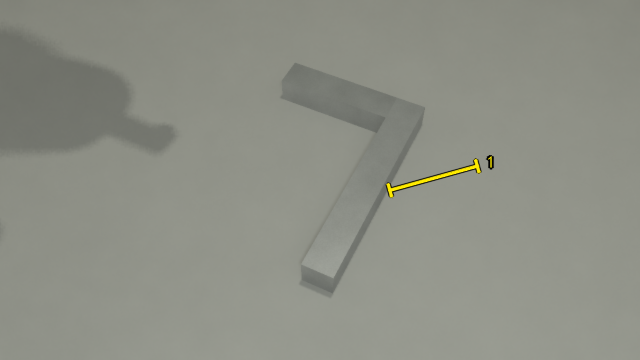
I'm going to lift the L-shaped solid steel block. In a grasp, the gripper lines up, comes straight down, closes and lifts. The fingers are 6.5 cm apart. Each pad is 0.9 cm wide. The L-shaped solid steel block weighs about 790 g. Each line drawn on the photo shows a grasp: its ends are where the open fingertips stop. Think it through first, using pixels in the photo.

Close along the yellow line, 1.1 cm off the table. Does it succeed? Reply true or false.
Open fingertips: [389, 190] and [477, 166]
Way in: a finger hits the L-shaped solid steel block at [381, 180].
Answer: false
